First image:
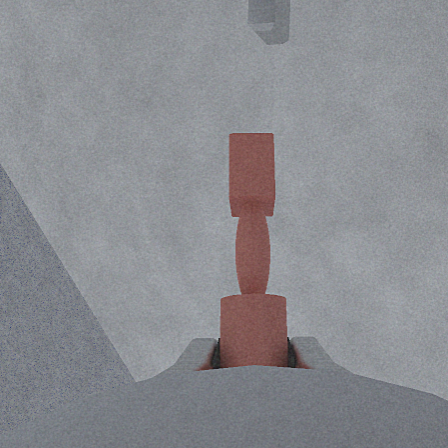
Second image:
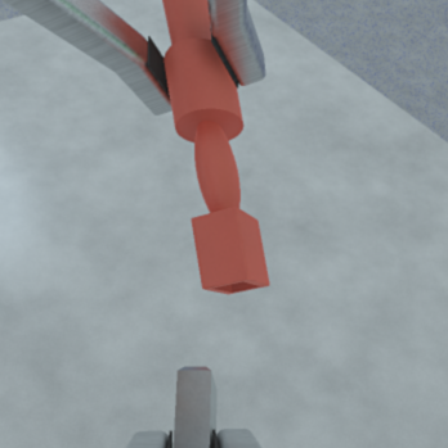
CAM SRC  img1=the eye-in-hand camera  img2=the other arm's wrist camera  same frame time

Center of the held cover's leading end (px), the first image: x=251, y=147
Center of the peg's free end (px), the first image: x=269, y=38
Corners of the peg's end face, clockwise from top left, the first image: x=254, y=31, x=271, y=30, x=282, y=44, x=267, y=44
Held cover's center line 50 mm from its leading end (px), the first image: x=253, y=295
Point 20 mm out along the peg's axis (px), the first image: x=266, y=104
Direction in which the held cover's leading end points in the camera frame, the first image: [-0.01, -0.95, 0.30]
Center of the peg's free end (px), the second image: x=198, y=374
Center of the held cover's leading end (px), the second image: x=237, y=287
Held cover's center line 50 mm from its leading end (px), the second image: x=210, y=132
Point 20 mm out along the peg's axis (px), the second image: x=200, y=303
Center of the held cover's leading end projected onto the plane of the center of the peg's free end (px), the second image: x=237, y=391
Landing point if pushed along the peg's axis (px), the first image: x=255, y=52
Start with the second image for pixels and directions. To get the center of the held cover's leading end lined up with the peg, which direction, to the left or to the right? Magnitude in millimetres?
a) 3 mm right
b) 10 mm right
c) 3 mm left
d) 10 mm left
d
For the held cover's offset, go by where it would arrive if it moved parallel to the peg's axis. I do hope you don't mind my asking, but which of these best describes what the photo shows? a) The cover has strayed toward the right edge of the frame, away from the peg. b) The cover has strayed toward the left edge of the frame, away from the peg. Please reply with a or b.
a
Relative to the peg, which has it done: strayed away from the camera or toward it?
away
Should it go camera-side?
Yes.
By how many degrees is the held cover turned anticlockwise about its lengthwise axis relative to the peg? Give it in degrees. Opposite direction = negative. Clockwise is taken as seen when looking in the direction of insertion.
-18
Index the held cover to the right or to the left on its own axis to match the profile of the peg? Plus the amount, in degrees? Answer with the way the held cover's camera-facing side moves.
Right, 18 degrees
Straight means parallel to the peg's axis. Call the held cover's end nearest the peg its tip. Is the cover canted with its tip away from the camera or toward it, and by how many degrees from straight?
Tip away from the camera, 18°
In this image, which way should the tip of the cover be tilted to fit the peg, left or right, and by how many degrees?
Left, 10 degrees
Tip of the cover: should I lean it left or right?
Left.
